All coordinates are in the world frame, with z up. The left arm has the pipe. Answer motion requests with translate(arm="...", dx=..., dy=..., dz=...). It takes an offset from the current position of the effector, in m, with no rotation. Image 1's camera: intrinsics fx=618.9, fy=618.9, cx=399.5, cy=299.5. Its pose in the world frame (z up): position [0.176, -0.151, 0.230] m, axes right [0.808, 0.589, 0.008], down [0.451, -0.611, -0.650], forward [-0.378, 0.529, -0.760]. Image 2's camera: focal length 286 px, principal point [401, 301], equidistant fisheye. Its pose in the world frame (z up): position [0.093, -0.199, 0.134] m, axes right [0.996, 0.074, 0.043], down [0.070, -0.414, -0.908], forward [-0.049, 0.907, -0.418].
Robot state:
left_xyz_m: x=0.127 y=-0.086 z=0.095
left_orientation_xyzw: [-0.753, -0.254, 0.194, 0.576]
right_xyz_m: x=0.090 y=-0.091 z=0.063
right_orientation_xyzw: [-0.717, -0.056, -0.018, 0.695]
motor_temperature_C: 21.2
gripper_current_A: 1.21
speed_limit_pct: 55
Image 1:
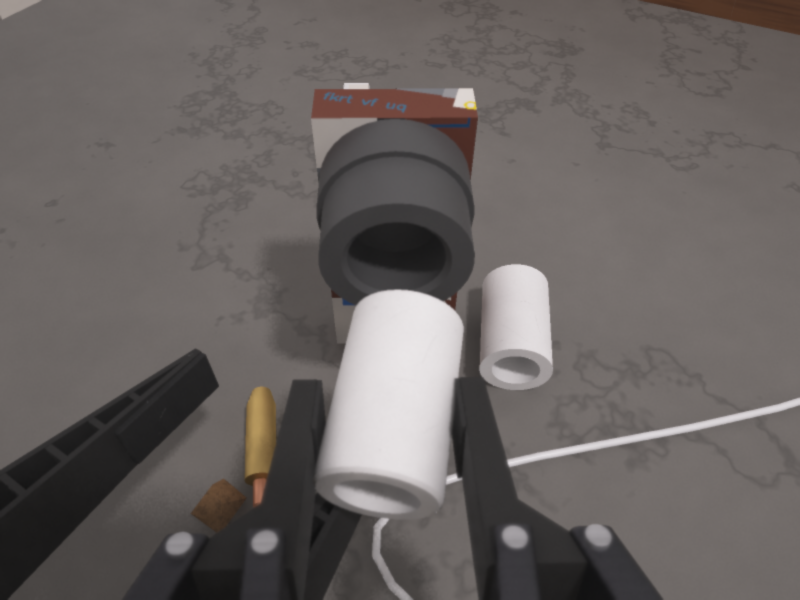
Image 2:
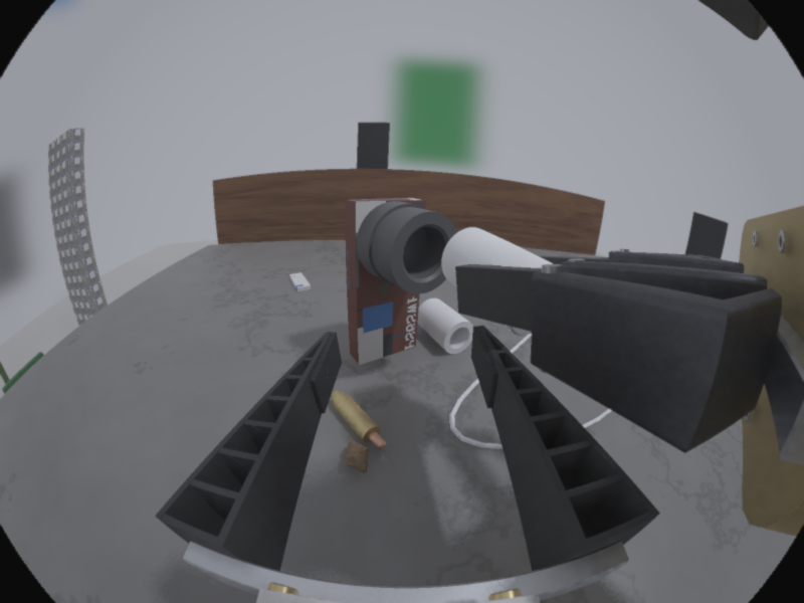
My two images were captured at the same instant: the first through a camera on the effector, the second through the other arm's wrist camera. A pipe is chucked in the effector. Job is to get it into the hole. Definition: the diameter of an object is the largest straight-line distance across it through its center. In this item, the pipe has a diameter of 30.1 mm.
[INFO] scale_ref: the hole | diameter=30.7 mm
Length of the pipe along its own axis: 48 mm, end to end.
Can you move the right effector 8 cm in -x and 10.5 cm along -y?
translate(arm="right", dx=-0.080, dy=-0.105, dz=0.000)

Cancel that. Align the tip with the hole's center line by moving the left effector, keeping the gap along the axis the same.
translate(arm="left", dx=-0.002, dy=-0.002, dz=-0.006)
